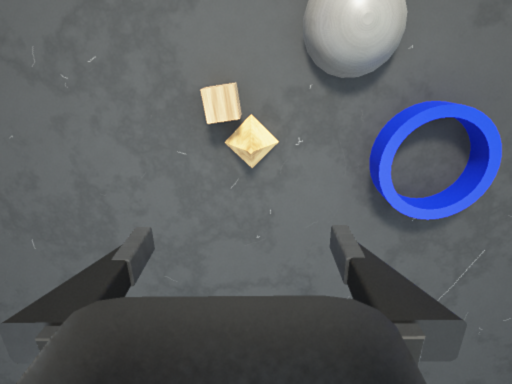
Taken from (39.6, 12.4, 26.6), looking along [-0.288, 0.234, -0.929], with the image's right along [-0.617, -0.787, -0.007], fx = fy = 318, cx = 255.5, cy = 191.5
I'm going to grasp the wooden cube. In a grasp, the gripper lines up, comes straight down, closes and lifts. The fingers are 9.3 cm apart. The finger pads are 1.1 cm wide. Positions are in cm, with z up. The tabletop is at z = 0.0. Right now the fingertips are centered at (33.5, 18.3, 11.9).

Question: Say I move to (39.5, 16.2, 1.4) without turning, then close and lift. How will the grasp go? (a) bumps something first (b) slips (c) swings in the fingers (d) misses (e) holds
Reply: e

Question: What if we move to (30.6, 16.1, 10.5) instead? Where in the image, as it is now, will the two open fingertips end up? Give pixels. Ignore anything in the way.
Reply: (223, 241) and (384, 239)

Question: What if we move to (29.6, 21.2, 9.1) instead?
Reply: (177, 281) and (317, 280)
